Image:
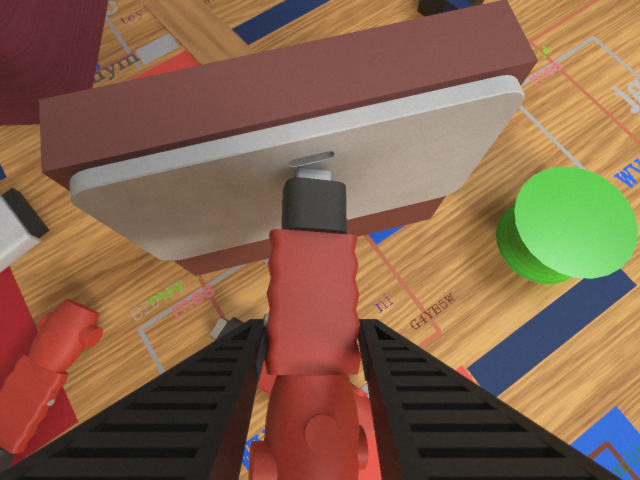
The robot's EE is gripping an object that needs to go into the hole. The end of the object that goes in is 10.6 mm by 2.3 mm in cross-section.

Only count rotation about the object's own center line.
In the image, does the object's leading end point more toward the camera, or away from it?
Away
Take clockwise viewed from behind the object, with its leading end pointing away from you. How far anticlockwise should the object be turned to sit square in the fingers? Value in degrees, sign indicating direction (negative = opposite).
+14
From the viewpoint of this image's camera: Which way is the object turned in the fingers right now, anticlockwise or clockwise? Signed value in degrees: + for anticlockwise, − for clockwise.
-14
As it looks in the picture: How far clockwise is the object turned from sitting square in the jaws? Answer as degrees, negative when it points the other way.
+14
